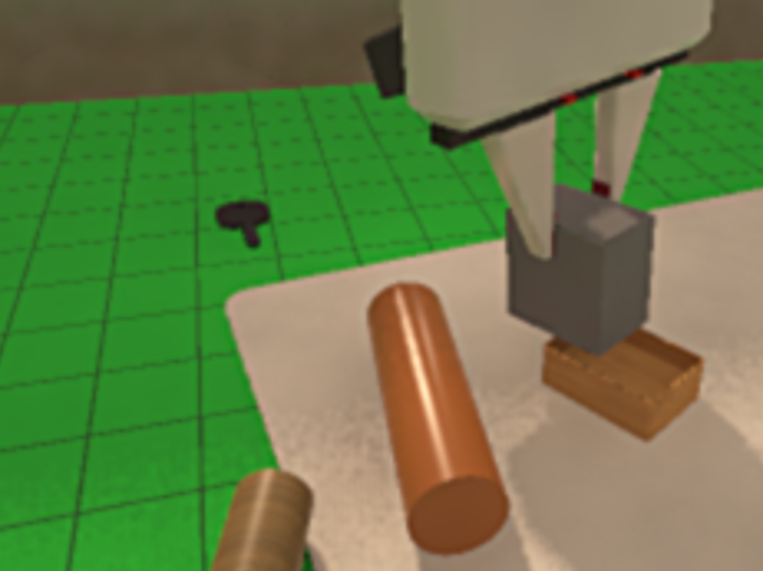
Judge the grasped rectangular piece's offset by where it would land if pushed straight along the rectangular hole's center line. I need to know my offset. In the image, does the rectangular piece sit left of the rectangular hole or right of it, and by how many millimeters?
Left of it, 17.0 mm
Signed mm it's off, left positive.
17.0 mm
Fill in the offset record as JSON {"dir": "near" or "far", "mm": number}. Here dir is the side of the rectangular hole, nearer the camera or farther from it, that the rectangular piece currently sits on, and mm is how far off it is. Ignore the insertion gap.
{"dir": "far", "mm": 8.9}
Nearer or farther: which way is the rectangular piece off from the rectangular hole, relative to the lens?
Farther
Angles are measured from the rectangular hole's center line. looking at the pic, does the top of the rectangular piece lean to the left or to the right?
left
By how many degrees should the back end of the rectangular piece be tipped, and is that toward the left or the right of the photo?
3.0°, toward the right.
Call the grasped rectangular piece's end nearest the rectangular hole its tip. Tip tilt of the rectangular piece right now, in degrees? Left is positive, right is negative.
-3.0°
